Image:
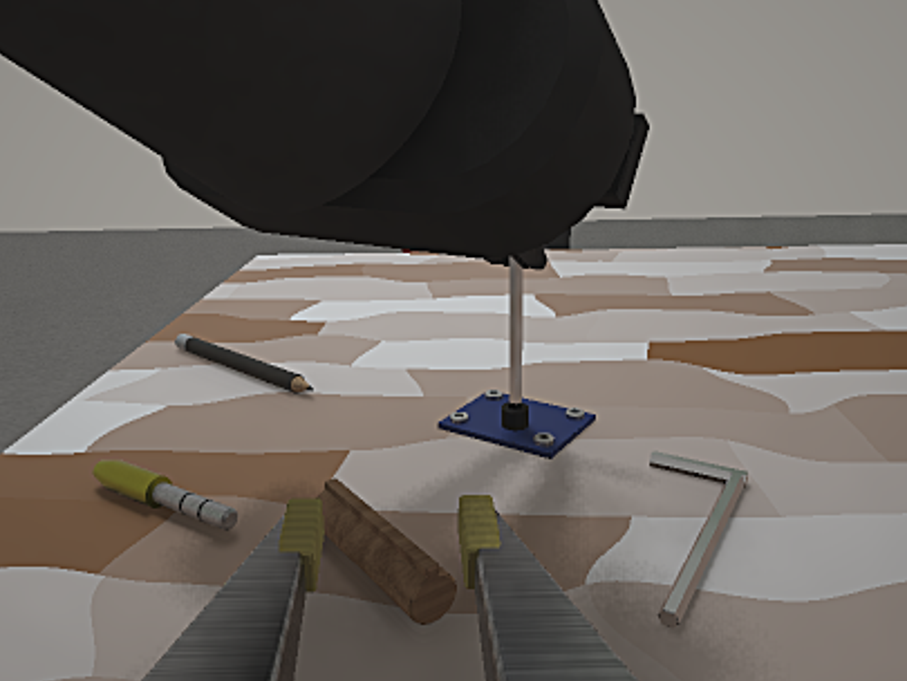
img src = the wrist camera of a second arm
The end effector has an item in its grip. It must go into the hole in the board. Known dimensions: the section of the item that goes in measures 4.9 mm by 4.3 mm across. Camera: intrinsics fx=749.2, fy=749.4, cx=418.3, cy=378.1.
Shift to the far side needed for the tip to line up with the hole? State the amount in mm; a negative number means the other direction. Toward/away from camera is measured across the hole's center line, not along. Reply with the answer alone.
0

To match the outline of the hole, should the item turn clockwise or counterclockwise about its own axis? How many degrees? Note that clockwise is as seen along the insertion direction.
Unclear from this view: somewhere between 23 deg clockwise and 49 deg counterclockwise. A closer look or another angle would help.

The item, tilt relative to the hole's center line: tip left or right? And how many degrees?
0 deg
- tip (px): [515, 401]
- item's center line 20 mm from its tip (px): [515, 346]
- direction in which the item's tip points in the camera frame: [0.04, 0.93, 0.37]
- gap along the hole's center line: 2 mm
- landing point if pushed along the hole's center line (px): [515, 406]
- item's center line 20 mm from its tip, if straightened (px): [515, 346]
